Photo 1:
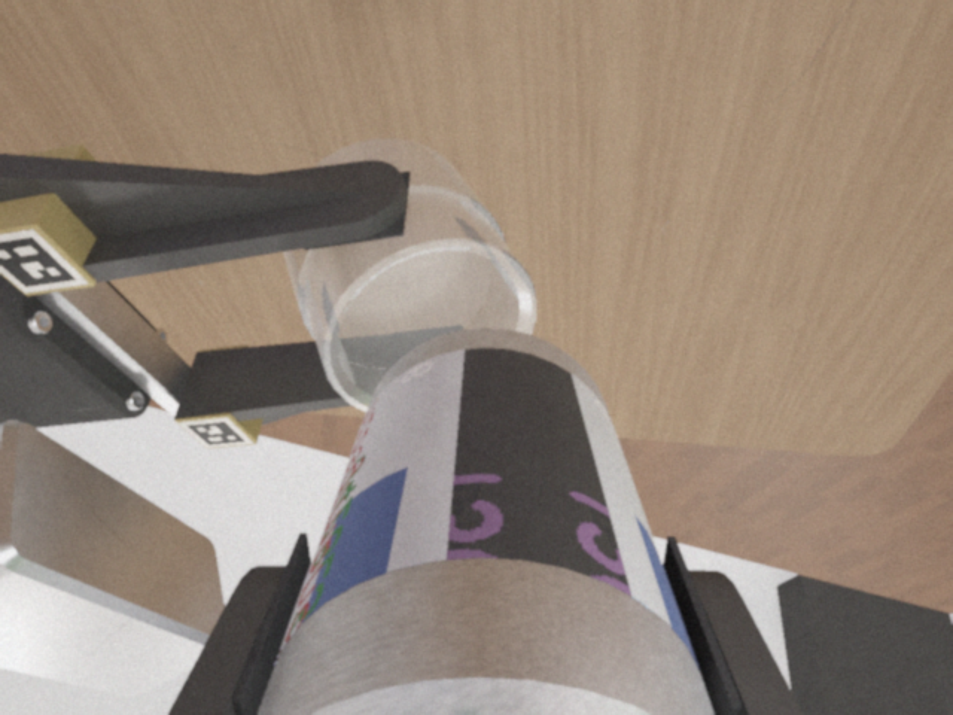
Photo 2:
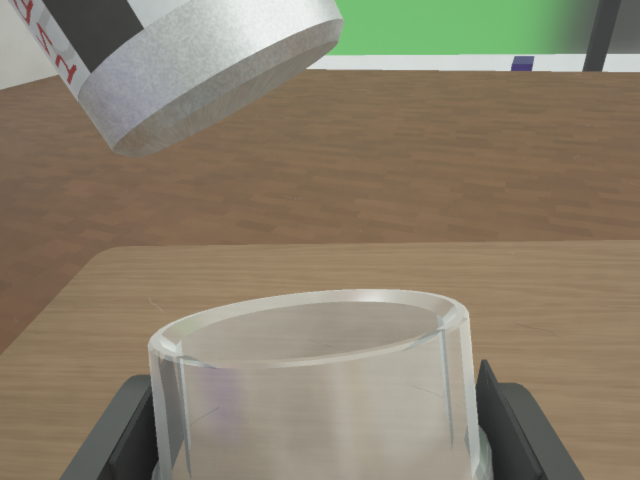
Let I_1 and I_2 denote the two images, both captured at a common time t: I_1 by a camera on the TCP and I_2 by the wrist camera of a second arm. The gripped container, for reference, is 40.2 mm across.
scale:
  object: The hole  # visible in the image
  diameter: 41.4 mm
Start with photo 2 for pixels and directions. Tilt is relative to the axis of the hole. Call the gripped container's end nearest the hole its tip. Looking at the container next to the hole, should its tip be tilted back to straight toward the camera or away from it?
Its tip should be tilted back toward the camera.
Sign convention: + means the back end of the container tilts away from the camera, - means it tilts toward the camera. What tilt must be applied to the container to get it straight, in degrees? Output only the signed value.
+14
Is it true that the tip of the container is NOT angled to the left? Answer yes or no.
yes
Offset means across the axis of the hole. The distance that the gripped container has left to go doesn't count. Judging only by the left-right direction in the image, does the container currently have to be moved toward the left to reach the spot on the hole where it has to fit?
No
